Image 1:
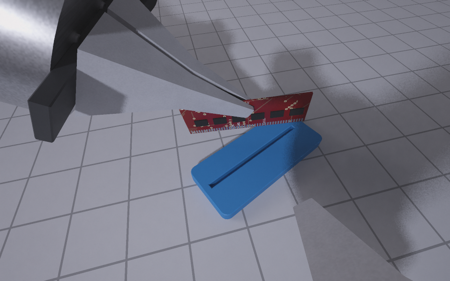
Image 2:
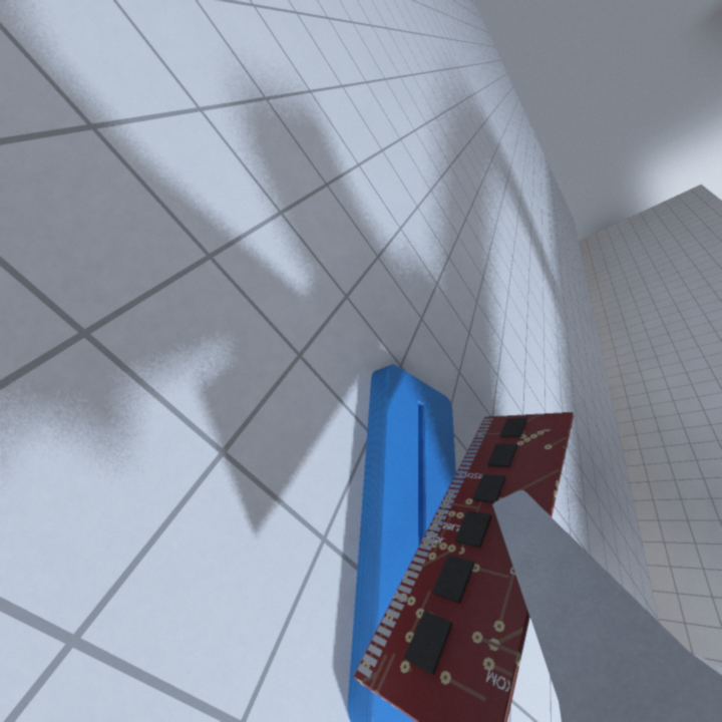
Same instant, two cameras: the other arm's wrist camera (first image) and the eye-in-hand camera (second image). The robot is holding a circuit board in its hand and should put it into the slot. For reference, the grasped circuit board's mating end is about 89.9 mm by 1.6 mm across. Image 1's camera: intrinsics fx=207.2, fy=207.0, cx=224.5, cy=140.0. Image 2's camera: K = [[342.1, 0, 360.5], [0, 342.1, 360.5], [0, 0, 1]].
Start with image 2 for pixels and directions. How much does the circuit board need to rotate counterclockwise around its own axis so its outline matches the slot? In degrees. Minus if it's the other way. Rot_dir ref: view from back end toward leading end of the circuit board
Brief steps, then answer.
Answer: Across its leading end, its midline runs from x=360, y=666 to x=483, y=421
Matched to the slot, that would run from x=423, y=693 to x=450, y=378
So it's rolled about 36° clockwise
Answer: 36
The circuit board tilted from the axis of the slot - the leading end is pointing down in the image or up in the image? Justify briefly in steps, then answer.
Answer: Leading end at x=439, y=509
10 mm back along its center line: x=469, y=514
If it were straight, that would be at x=469, y=508
The difference has a component of 5.7 px down in the image
At about 3.95 px/mm, that's 5.7 / 3.95 = 1.4 mm
Its back end leans asin(1.4 / 10) = 8° that way, so its leading end points up in the image
Answer: Up
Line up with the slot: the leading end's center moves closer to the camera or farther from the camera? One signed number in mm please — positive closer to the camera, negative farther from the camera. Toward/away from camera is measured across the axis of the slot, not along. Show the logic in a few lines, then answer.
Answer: Image 2: leading end at x=439, y=509, slot at x=422, y=523
Image 1: leading end at x=246, y=126, slot at x=255, y=153
Let g be the gap along the axis, d the offset away from image 2's camera, and s the offset downward in image 2
s ≈ -4.0 mm
In image 2 it looks 5.2 mm out along the axis: 0.82 g + 0.58 d + 0.01 s = 5.2
In image 1 it looks -11.2 mm across the axis (right is positive): 0.85 d - 0.52 s = -11.2
Solving: g = 17.4 mm, d = -15.6 mm
Answer: -15.6
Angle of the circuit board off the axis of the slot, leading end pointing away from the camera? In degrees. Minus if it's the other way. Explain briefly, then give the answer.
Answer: Leading end at x=439, y=509
10 mm back along its center line: x=469, y=514
If it were straight, that would be at x=469, y=508
The difference has a component of 0.1 px closer to the camera
At about 1.77 px/mm, that's 0.1 / 1.77 = 0.1 mm
Its back end leans asin(0.1 / 10) = 1° that way, so its leading end points farther from the camera
Answer: 1
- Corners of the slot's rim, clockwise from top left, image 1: x=209, y=183, x=291, y=125, x=294, y=127, x=212, y=187
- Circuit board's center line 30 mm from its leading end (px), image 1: x=244, y=101
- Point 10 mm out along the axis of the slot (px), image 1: x=257, y=146
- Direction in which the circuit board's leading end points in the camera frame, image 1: [0.13, 0.52, 0.84]
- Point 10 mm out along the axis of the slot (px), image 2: x=446, y=523
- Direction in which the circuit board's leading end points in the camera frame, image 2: [-0.70, 0.16, 0.69]
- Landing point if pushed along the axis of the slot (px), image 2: x=394, y=510
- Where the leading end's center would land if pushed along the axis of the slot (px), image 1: x=244, y=140
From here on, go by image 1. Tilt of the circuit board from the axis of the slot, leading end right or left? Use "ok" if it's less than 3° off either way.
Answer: Right
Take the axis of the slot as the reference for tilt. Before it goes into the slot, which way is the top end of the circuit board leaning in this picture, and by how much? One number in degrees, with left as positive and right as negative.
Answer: 5°
